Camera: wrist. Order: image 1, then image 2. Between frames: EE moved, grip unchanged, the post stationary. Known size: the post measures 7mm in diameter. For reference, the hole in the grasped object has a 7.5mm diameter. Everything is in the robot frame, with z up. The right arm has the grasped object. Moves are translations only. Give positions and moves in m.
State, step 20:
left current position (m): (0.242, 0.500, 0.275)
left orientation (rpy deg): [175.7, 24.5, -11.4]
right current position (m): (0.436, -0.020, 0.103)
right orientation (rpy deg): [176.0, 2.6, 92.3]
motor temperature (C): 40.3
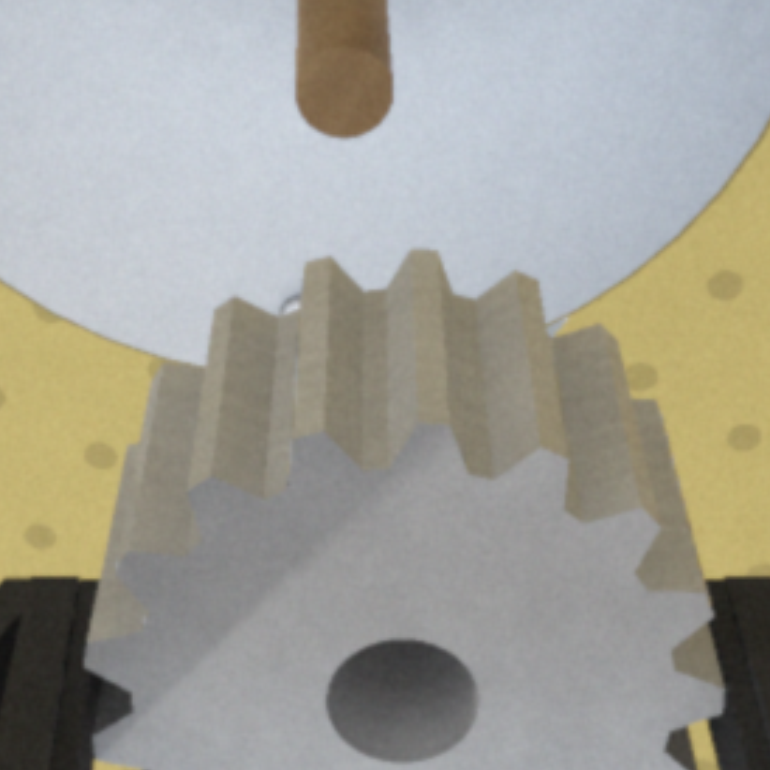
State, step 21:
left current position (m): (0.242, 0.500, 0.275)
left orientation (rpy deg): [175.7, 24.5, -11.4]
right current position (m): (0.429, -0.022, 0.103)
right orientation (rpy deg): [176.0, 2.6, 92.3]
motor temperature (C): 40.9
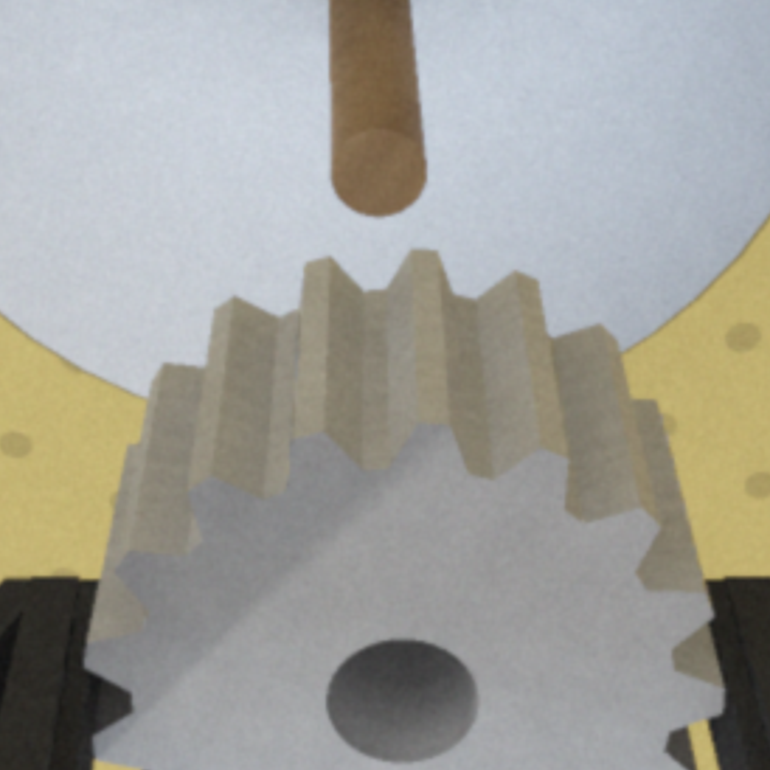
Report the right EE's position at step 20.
(0.436, -0.020, 0.103)
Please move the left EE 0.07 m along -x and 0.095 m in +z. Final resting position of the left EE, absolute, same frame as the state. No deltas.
(0.172, 0.500, 0.370)
